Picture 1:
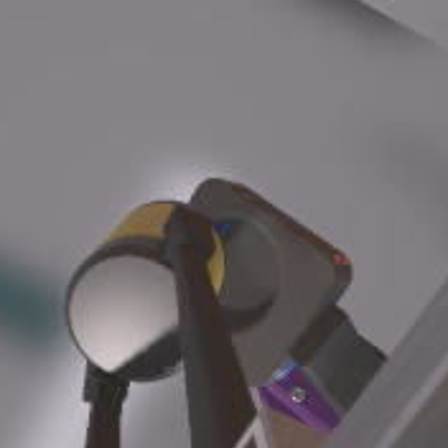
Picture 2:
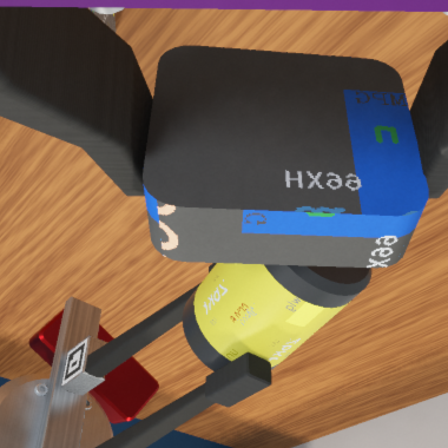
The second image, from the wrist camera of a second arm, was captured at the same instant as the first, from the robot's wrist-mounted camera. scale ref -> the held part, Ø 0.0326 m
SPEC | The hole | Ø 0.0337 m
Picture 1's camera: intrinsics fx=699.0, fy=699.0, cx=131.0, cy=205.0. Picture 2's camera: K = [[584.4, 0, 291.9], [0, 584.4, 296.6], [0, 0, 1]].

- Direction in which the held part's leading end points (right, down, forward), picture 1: [0.22, -0.22, 0.95]
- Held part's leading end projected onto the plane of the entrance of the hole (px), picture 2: (337, 183)
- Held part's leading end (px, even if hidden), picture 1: (169, 253)
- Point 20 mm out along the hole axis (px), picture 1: (193, 273)
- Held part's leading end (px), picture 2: (324, 235)
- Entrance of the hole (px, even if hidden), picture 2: (290, 179)

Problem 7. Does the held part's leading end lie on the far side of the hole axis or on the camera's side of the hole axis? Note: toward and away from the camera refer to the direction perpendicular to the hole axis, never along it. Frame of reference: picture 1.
Far side

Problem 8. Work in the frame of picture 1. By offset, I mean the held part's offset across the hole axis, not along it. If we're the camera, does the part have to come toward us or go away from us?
toward us
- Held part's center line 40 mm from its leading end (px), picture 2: (245, 318)

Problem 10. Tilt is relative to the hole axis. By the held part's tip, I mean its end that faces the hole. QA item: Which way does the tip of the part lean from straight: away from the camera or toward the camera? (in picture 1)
The tip leans 20.6° away from the camera.

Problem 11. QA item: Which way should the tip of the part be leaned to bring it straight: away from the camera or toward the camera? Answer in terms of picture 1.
The tip should be leaned 20.6° toward the camera.
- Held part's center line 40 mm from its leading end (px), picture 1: (141, 302)

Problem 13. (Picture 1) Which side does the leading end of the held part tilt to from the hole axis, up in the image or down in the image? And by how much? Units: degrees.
Up, 17.4°

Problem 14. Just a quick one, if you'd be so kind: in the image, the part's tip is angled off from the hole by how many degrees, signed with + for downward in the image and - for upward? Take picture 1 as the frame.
-17.4°
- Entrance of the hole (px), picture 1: (225, 272)
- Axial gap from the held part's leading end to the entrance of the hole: 17.6 mm
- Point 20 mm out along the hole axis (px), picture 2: (281, 238)
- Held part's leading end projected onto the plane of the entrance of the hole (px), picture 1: (198, 254)

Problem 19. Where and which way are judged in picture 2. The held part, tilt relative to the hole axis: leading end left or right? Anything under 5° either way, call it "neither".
Right

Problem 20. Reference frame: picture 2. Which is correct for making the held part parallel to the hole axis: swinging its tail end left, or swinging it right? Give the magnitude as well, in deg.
Right, 25.3°
